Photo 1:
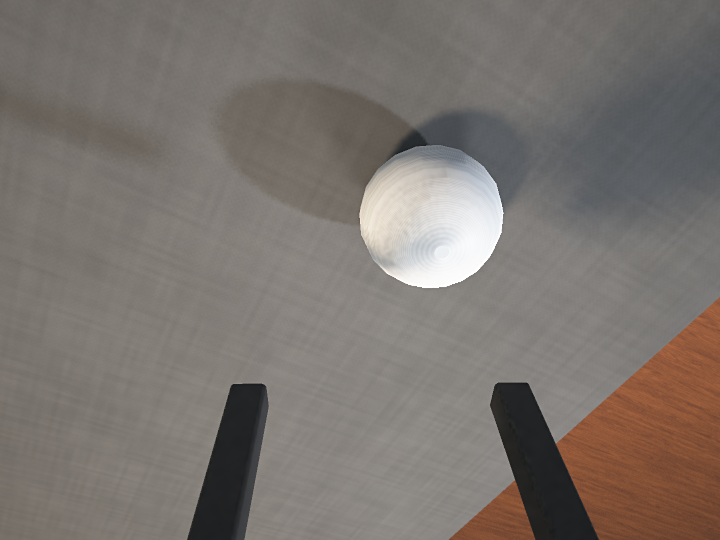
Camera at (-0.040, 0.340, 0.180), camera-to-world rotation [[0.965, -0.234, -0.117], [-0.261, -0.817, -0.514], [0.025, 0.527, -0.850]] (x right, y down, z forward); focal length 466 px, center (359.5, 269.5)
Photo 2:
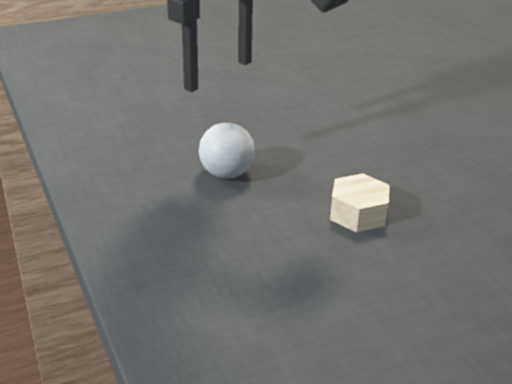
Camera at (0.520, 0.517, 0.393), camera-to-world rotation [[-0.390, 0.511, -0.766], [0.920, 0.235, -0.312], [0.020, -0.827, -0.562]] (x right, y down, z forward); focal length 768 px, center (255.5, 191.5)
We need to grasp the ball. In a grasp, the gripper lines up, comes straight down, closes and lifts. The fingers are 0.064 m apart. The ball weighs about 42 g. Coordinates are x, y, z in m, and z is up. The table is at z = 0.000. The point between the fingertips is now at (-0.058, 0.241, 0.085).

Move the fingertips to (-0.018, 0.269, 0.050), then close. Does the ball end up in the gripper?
No.

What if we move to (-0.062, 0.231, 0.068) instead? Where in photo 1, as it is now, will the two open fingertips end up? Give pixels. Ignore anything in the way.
(276, 381) and (470, 380)

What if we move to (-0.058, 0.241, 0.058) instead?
(279, 334) and (470, 333)

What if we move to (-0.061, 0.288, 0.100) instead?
(163, 297) and (472, 297)

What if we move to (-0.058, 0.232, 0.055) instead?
(290, 348) and (472, 348)
